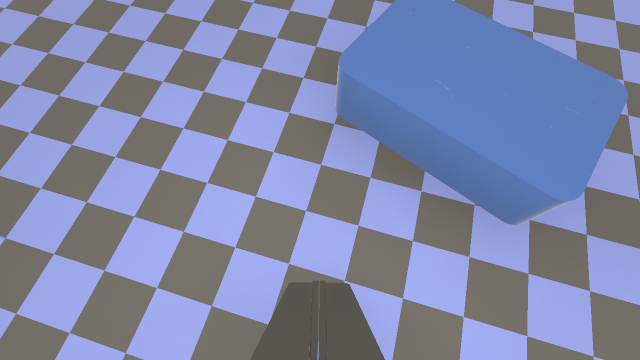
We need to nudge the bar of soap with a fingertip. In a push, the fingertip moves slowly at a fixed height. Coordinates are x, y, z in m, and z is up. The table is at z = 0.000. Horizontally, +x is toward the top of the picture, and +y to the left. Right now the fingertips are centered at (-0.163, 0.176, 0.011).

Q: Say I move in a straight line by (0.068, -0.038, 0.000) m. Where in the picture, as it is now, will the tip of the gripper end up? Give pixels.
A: (423, 93)

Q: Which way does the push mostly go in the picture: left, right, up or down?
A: up

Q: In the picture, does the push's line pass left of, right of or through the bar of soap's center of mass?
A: Left of it

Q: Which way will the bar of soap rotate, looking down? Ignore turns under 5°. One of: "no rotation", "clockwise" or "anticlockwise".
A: clockwise
